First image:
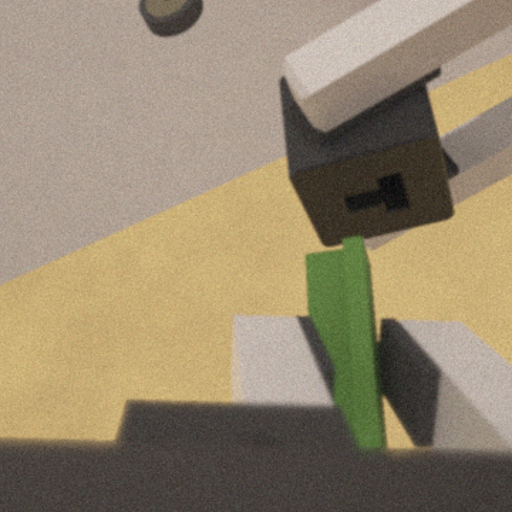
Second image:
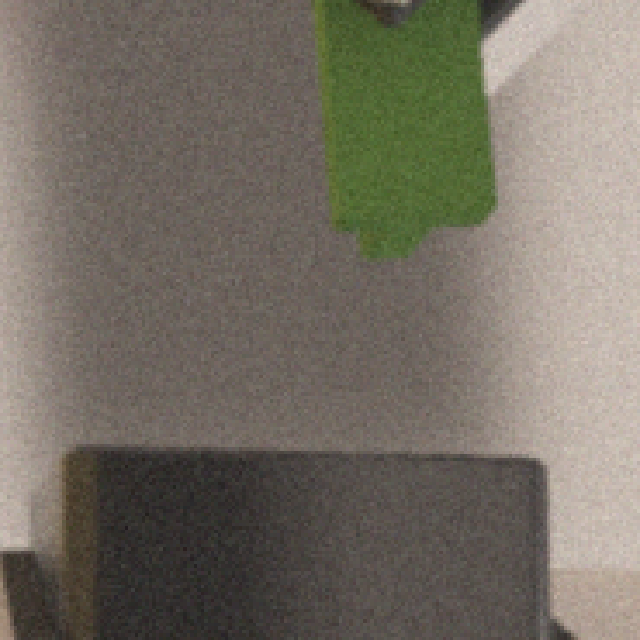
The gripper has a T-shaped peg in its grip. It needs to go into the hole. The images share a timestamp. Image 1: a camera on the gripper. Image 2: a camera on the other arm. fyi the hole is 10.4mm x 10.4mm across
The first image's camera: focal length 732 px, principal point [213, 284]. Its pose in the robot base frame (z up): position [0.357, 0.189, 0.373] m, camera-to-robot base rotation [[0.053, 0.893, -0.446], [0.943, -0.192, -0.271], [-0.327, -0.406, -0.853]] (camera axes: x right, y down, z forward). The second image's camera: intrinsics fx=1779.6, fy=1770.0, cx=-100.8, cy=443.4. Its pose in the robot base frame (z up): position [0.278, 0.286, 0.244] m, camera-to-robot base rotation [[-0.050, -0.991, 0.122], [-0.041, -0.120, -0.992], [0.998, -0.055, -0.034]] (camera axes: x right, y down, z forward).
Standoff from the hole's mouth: 16 mm
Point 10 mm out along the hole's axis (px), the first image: [383, 246]
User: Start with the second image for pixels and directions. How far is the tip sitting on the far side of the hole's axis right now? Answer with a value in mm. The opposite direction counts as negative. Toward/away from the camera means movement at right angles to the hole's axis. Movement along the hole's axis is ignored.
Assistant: 9
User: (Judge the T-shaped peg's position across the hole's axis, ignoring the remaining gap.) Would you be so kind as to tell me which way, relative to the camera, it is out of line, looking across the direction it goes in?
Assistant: Away from the camera
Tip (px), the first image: [336, 253]
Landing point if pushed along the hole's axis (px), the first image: [325, 174]
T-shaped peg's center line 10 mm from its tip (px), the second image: [388, 87]
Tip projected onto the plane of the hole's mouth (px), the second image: [404, 489]
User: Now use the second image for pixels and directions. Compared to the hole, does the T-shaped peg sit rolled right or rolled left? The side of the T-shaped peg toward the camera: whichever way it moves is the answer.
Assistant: Left
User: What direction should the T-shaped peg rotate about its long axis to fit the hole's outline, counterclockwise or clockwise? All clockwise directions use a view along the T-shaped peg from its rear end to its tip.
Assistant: Counterclockwise
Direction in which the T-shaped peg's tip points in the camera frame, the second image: [0.03, 0.98, -0.19]
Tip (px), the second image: [402, 239]
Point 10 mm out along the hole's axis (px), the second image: [262, 304]
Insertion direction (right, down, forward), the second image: [-0.03, 0.99, -0.12]
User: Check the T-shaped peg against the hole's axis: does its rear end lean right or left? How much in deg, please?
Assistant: 4.2° left
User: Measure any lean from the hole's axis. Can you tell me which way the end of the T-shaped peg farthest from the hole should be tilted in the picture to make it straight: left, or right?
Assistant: Right
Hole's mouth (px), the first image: [375, 198]
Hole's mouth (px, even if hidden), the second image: [261, 474]
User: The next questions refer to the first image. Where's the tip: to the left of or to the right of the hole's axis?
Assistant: Left
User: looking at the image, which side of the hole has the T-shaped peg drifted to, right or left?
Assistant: left
